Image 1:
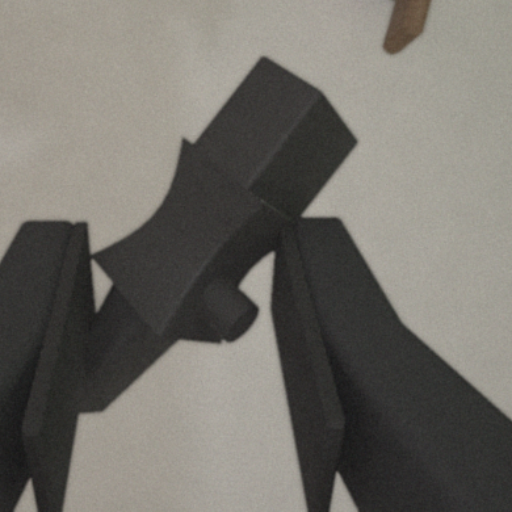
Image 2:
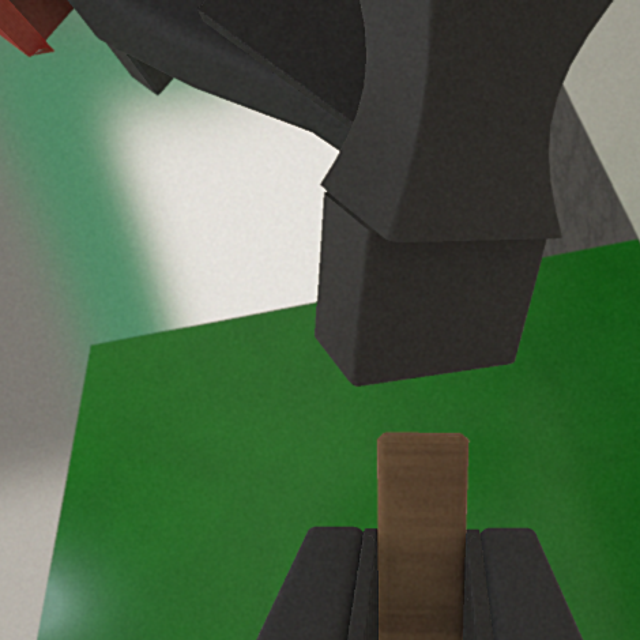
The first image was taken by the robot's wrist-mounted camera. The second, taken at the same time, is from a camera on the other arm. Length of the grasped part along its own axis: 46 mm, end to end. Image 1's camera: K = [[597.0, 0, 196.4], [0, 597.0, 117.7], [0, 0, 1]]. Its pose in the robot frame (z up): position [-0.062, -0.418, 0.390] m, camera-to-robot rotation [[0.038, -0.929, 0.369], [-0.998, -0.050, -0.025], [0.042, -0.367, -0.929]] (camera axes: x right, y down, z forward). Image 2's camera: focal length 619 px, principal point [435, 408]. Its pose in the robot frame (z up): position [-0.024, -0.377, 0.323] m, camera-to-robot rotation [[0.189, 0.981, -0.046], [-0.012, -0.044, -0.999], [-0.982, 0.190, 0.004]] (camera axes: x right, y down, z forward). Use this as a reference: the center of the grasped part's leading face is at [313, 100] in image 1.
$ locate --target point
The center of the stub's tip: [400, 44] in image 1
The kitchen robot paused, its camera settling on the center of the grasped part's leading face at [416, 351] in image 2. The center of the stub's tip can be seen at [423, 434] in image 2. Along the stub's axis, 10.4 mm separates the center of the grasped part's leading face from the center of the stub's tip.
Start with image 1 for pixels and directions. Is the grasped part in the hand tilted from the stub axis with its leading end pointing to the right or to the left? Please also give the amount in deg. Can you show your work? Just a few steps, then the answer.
Leading end at [313, 100]
30 mm back along its center line: [162, 294]
If it were straight, that would be at [240, 346]
The difference has a component of 92.2 px to the left
At about 8.49 px/mm, that's 92.2 / 8.49 = 10.9 mm
Its rear end leans asin(10.9 / 30) = 21° that way, so its leading end points to the right
Final answer: 21° right

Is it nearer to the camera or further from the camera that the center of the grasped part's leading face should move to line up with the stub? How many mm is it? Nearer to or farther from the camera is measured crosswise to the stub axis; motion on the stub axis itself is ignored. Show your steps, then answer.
Image 1: leading end at [313, 100], stub at [400, 44]
Image 2: leading end at [416, 351], stub at [423, 434]
Let g be the gap along the axis, d the offset away from image 1's camera, and s the offset to the right in image 1
s ≈ -8.1 mm
In image 1 it looks 8.7 mm out along the axis: 0.93 g + 0.36 d + 0.02 s = 8.7
In image 2 it looks -0.7 mm across the axis (right is positive): 0.98 d - 0.18 s = -0.7
Solving: g = 10.4 mm, d = -2.2 mm
Final answer: 2.2 mm further

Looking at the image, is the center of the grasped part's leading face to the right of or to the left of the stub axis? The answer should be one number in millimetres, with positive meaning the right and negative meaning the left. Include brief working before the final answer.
Leading end at [313, 100], stub at [400, 44]
Gap along the axis ≈ 10.4 mm
Pushed straight on, it lands at [336, 22]
Its miss has a component of 66.8 px to the left
Scale that way ≈ 8.23 px/mm
Offset = 66.8 / 8.23 = 8.1 mm
Final answer: -8.1

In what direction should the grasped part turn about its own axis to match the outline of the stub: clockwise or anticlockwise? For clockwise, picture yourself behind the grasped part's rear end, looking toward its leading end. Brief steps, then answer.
Across its leading end, its midline runs from [285, 82] to [344, 119]
Matched to the stub, that would run from [283, 76] to [345, 123]
So it's rolled about 31° anticlockwise
Final answer: Clockwise

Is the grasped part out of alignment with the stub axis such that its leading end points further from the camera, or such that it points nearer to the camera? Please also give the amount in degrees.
5° nearer

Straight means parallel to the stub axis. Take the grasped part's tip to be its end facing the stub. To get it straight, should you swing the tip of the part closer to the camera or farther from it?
farther

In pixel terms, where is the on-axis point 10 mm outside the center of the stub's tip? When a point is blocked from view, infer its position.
[379, 119]

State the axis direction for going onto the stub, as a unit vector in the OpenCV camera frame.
[0.31, -0.94, 0.17]

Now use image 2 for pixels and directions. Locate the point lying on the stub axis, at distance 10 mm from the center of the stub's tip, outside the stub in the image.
[424, 344]

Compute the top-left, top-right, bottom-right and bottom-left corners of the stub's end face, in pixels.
[384, 432], [462, 433], [462, 436], [383, 435]

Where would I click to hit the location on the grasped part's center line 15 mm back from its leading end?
[443, 187]

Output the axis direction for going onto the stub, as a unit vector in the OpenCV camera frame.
[-0.02, 0.97, 0.22]

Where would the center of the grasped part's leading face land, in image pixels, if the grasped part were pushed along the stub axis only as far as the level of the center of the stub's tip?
[415, 456]

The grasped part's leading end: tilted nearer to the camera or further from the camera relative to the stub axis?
Further

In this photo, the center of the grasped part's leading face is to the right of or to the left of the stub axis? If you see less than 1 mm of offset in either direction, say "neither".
neither

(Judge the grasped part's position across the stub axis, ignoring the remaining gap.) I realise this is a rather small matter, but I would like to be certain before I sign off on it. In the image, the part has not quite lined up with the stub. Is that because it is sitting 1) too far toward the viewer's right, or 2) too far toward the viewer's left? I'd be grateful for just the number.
2
